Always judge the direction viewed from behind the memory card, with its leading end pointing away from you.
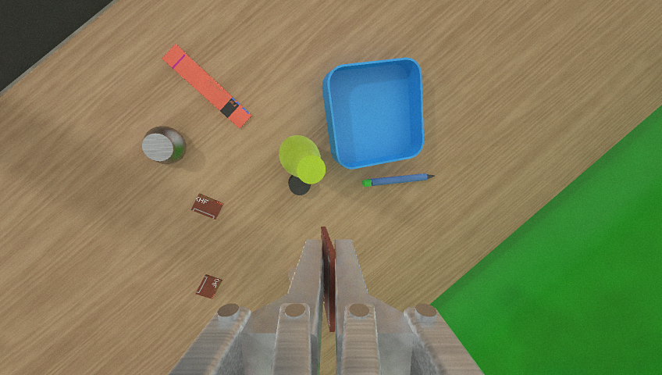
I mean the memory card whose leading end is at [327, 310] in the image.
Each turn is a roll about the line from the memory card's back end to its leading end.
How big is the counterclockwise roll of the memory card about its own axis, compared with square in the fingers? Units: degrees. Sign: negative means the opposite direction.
+9
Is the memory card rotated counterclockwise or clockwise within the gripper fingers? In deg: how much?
9° counterclockwise
